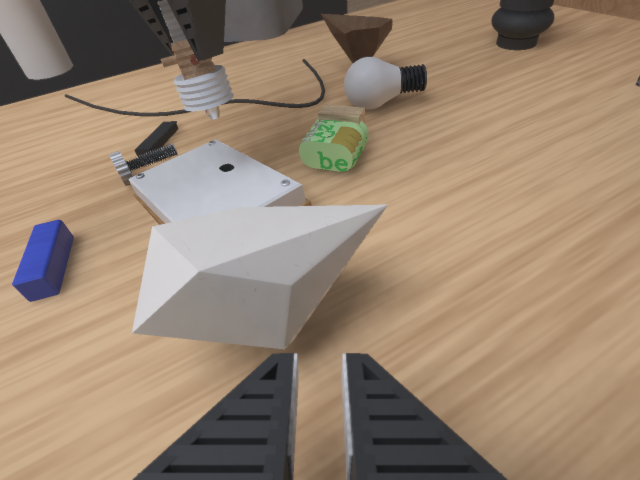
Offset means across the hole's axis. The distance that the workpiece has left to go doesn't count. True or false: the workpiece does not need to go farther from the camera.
False

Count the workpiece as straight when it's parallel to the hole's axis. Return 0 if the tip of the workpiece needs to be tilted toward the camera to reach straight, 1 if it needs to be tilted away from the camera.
1

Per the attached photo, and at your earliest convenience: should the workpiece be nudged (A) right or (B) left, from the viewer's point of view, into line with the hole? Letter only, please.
B

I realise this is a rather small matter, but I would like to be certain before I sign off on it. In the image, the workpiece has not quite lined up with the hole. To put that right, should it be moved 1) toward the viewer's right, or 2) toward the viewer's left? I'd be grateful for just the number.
2

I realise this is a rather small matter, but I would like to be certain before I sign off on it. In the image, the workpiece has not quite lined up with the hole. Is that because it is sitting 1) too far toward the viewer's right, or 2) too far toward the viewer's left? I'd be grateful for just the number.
1
